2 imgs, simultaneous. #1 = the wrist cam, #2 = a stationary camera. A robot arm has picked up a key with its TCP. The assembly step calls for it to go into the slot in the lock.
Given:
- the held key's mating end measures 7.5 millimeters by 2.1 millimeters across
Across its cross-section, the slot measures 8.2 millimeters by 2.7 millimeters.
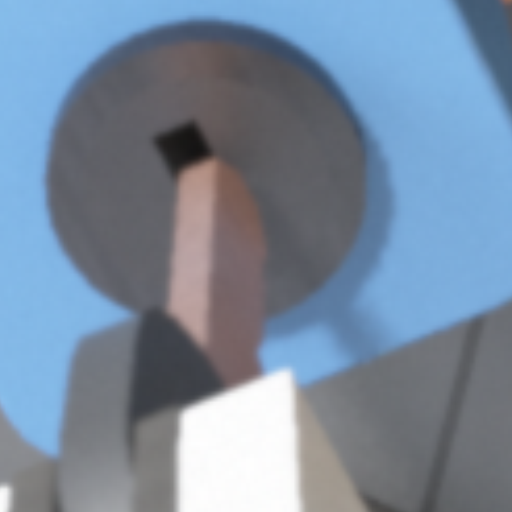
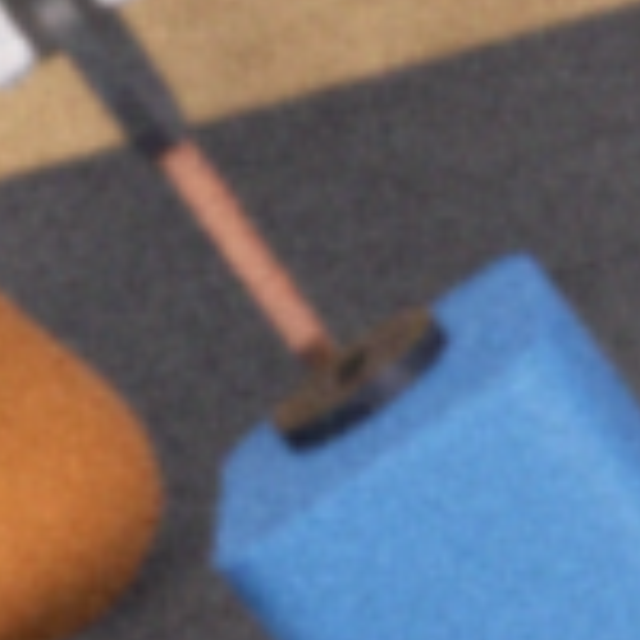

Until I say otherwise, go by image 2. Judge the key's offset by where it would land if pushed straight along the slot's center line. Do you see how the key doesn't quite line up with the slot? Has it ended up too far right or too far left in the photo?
It's ended up too far left.

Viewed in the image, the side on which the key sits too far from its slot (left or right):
Left
